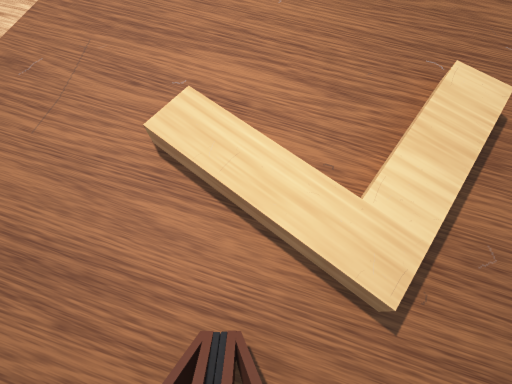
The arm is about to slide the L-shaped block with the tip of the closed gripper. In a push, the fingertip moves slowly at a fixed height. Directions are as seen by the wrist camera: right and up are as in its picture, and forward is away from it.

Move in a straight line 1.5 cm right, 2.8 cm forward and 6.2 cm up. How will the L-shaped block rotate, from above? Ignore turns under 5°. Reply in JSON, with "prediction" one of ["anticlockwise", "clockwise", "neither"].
{"prediction": "clockwise"}
